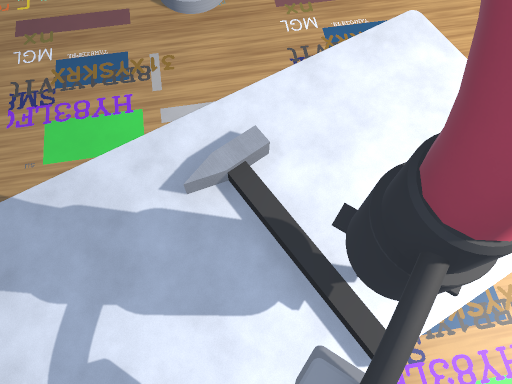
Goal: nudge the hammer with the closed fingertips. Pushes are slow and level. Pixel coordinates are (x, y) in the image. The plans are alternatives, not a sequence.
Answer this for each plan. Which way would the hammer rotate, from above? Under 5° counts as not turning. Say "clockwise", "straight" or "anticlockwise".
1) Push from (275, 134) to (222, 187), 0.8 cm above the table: anticlockwise
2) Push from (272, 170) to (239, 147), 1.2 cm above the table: anticlockwise
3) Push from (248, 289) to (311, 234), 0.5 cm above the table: anticlockwise
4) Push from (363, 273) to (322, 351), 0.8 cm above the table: clockwise
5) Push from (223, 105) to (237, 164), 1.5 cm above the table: straight
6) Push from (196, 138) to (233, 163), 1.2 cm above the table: straight
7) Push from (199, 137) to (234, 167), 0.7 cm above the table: straight
